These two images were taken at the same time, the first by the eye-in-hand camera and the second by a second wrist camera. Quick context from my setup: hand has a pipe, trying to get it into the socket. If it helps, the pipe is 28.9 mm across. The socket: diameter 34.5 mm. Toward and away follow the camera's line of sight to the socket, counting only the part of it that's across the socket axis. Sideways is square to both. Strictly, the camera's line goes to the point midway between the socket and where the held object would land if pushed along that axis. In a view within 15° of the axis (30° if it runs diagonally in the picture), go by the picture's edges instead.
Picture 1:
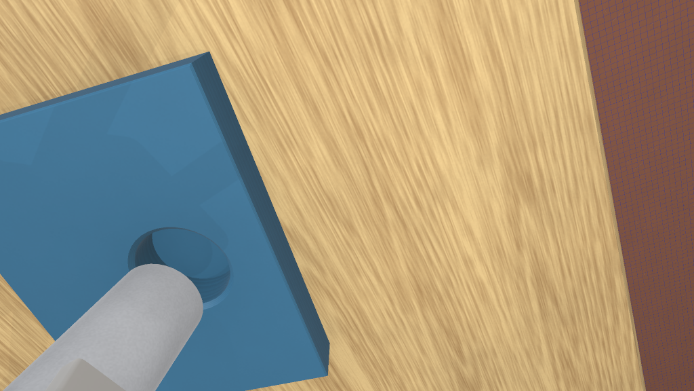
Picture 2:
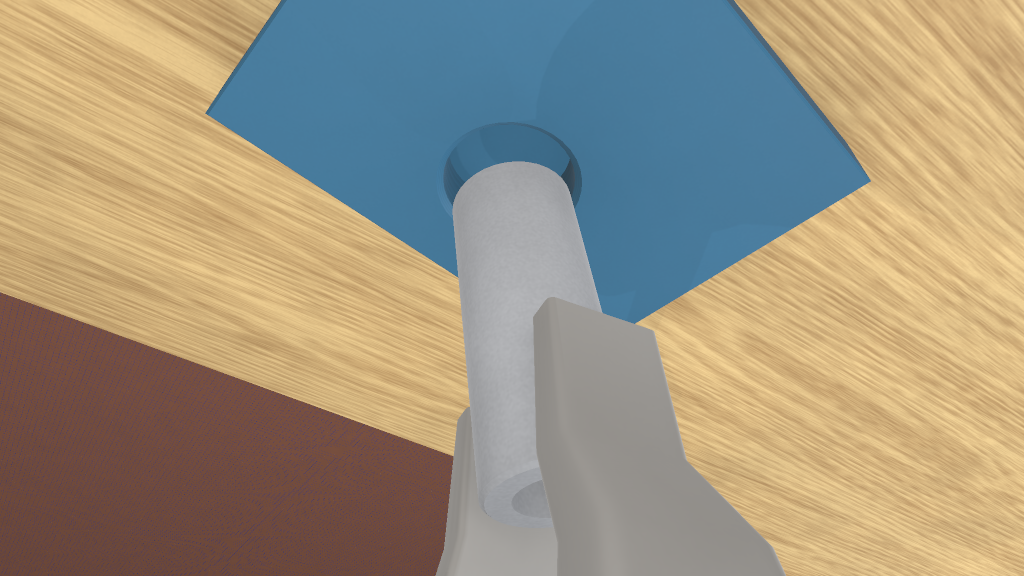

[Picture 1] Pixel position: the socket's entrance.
(181, 271)
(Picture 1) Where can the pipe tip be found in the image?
(161, 301)
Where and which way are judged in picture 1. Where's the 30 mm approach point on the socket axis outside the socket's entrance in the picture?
(146, 333)
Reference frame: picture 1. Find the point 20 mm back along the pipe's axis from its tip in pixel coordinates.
(128, 340)
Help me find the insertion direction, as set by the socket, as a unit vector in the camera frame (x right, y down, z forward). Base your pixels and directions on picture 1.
[0.02, -0.48, 0.88]
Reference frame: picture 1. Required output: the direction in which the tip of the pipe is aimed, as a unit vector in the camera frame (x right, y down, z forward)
[0.09, -0.36, 0.93]
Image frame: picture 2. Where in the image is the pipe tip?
(512, 209)
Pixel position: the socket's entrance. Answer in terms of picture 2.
(509, 186)
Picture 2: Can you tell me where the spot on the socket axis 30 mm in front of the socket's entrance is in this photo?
(507, 265)
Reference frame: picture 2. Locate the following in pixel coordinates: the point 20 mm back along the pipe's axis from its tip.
(522, 269)
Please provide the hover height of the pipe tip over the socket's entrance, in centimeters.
1.34
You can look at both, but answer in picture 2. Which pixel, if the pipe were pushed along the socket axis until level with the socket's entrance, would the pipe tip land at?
(512, 176)
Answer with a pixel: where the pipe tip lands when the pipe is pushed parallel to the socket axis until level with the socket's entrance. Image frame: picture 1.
(175, 276)
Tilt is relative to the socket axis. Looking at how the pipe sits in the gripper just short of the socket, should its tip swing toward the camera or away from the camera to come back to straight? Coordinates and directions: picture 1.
Its tip should swing 4° toward the camera.
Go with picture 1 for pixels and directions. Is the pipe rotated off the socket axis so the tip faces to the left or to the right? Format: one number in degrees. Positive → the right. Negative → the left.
+8
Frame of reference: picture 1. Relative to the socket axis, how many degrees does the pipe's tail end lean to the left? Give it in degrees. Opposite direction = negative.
+8
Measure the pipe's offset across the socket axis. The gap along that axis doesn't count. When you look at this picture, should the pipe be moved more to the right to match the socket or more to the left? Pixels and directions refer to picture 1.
right
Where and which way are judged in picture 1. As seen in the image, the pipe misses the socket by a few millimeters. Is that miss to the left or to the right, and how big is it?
To the left, 0.9 mm
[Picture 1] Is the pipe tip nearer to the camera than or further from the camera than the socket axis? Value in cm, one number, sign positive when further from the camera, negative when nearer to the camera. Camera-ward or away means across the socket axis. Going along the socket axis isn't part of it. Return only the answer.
+0.31
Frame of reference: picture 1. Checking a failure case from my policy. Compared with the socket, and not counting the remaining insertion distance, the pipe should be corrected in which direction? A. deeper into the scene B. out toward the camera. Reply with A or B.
B
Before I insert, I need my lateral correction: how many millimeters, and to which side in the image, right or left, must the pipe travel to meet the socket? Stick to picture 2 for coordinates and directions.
0.9 mm, left
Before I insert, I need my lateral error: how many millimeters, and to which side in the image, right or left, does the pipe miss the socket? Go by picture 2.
0.9 mm, right
